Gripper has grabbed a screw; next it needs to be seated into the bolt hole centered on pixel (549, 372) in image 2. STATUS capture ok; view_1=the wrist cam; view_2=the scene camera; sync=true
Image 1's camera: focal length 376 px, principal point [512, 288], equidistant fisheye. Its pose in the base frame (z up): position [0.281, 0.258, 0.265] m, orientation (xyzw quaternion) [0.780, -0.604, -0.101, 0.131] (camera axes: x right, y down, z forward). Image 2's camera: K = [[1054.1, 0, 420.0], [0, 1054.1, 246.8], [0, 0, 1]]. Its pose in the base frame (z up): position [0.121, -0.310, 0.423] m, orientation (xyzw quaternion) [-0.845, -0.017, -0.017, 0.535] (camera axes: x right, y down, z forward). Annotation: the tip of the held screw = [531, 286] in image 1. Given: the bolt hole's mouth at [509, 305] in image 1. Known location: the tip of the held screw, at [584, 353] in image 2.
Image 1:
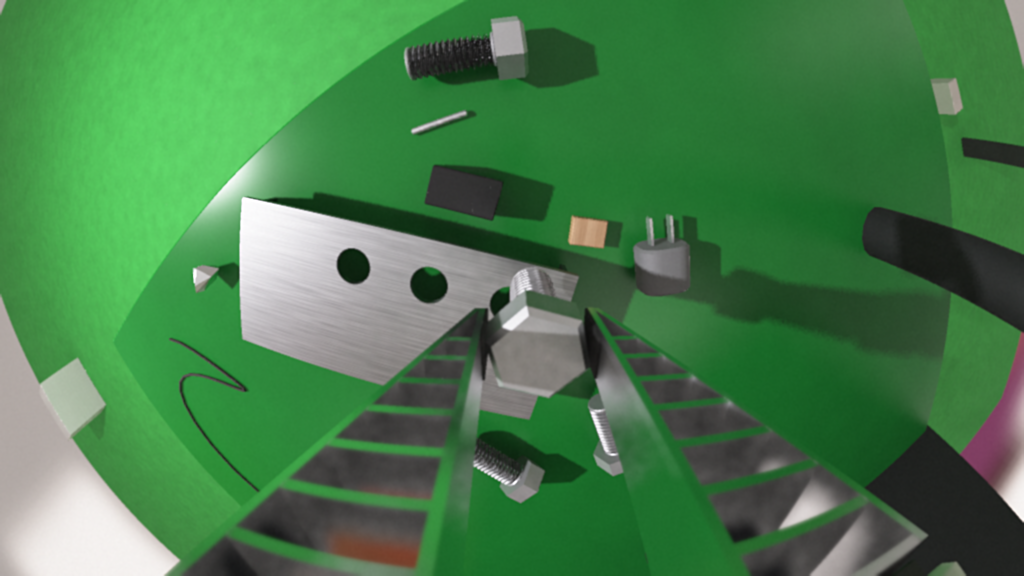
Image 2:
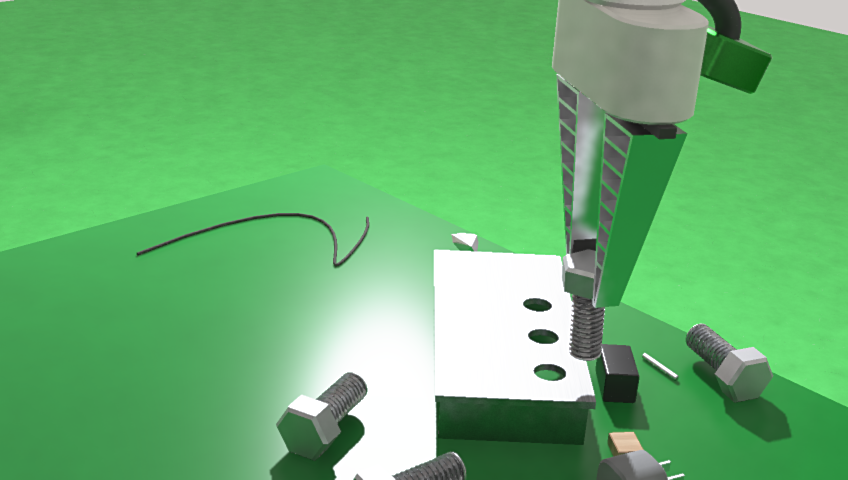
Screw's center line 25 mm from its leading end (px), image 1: [534, 309]
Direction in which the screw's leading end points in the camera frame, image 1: [0.01, -0.37, 0.93]
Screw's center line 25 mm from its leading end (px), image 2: [587, 316]
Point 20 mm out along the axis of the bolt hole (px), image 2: [553, 343]
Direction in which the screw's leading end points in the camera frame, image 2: [0.01, 0.90, 0.43]
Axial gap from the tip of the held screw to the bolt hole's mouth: 1.83 cm
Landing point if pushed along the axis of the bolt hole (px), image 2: [581, 378]
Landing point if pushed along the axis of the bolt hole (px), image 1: [529, 274]
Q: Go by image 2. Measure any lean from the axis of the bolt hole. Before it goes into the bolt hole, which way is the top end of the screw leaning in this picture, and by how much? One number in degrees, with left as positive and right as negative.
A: 3°
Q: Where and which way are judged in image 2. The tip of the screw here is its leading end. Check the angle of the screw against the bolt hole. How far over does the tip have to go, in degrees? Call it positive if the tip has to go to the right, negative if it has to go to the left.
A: -3°
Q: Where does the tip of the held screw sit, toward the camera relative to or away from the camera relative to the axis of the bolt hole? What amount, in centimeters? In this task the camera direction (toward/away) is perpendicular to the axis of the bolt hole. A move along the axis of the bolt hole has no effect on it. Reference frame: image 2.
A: 0.27 cm toward
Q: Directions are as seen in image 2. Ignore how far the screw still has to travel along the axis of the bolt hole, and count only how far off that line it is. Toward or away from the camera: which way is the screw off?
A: Toward the camera
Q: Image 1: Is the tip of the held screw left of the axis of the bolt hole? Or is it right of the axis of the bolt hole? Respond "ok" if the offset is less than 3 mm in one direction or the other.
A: Right
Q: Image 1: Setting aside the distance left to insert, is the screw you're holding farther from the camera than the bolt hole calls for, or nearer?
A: Nearer
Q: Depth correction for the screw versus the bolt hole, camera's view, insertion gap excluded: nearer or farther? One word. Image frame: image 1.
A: farther
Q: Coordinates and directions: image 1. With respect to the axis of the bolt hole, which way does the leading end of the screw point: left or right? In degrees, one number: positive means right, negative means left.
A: 1
